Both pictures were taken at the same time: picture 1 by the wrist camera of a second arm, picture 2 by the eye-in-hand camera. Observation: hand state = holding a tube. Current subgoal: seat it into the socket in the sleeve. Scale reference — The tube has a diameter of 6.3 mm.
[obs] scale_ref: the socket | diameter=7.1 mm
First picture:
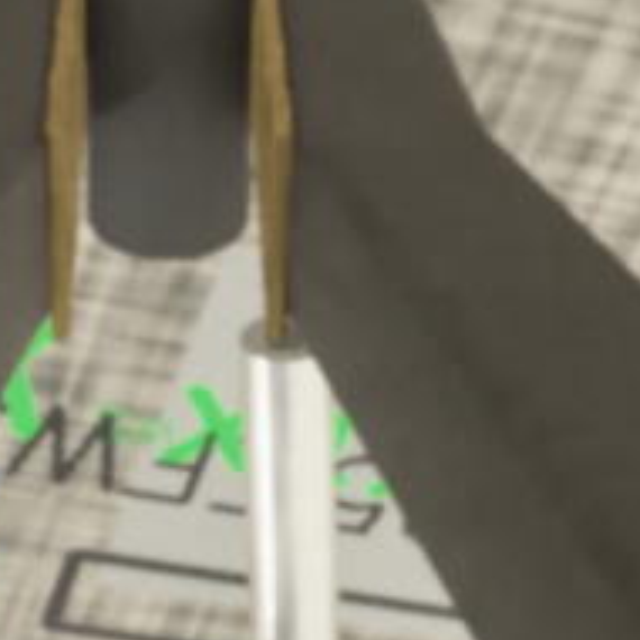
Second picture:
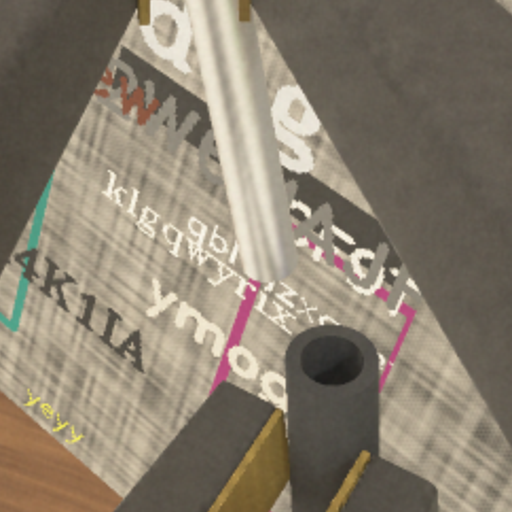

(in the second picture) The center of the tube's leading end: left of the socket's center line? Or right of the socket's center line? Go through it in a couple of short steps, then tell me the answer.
Tip at x=269, y=260, socket at x=331, y=360
Gap along the axis ≈ 10.4 mm
Pushed straight in, it lands at x=273, y=329
Its miss has a component of 57.2 px left
Scale that way ≈ 8.91 px/mm
Offset = 57.2 / 8.91 = 6.4 mm
Answer: Left
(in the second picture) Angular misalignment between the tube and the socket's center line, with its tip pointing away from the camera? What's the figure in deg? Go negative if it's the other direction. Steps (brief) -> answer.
If it were straight, the tube would be seen about 46° from end-on
It's seen about 43° from end-on
Its tail end leans 46 - 43 = 3° closer to the camera, so its tip points farther from the camera
Answer: 3
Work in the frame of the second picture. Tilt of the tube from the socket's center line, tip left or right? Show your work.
Tip at x=269, y=260
30 mm back along its center line: x=228, y=49
If it were straight, that would be at x=258, y=34
The difference has a component of 30.3 px left
At about 9.96 px/mm, that's 30.3 / 9.96 = 3.0 mm
Its tail end leans asin(3.0 / 30) = 6° that way, so its tip points right
Answer: Right
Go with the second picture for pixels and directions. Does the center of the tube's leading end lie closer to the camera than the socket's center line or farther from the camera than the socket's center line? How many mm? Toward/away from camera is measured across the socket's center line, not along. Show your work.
The second picture: tip at x=269, y=260, socket at x=331, y=360
The first picture: tip at x=285, y=337, socket at x=168, y=213
Let g be the gap along the axis, d the offset away from the second picture's camera, and s the offset to the right in the second picture
s ≈ -6.4 mm
In the second picture it looks 10.3 mm out along the axis: 0.68 g + 0.74 d + 0.02 s = 10.3
In the first picture it looks 8.3 mm out along the axis: 0.82 g - 0.49 d - 0.3 s = 8.3
Solving: g = 10.5 mm, d = 4.5 mm
Answer: 4.5 mm farther
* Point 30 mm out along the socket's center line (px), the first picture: x=168, y=558
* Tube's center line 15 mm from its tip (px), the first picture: x=291, y=521
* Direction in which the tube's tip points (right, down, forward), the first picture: [-0.05, -0.91, -0.41]
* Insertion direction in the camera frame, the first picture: [0.00, -0.86, -0.52]
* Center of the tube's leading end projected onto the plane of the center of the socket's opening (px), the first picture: x=290, y=209
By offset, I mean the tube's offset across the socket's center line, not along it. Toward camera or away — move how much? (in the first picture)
0.8 mm toward the camera.
